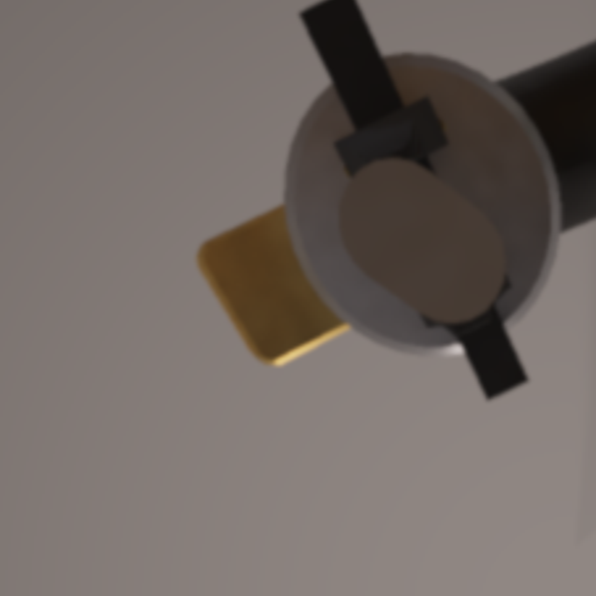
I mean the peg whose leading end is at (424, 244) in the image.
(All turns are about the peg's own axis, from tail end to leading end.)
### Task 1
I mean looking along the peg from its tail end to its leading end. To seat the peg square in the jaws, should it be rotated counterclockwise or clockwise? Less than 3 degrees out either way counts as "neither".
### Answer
counterclockwise
